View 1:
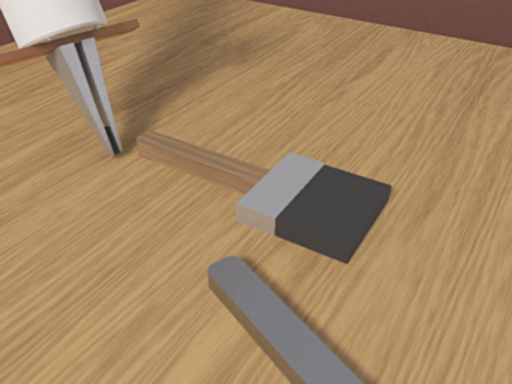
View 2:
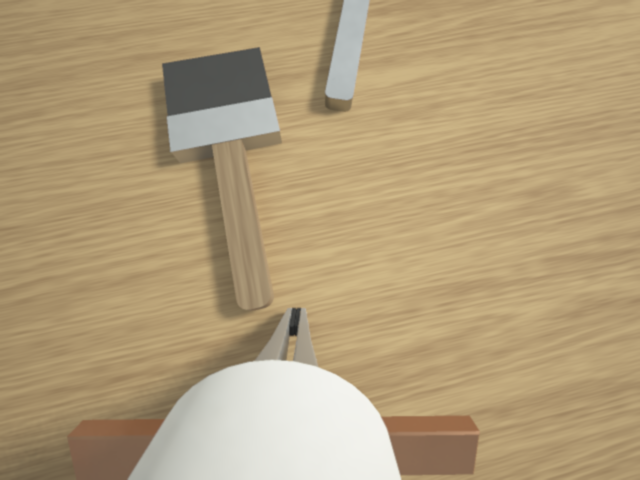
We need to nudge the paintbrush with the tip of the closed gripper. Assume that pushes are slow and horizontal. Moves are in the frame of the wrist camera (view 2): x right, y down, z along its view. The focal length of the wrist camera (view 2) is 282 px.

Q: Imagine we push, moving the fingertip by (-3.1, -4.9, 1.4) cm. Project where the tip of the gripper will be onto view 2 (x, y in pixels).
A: (246, 223)

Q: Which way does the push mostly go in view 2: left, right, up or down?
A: up

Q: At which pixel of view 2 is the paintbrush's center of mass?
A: (227, 138)

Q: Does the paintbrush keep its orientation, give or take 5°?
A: No

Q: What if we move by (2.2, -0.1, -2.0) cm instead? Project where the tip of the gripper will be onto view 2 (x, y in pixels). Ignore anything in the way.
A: (340, 320)

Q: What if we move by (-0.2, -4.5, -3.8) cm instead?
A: (283, 226)
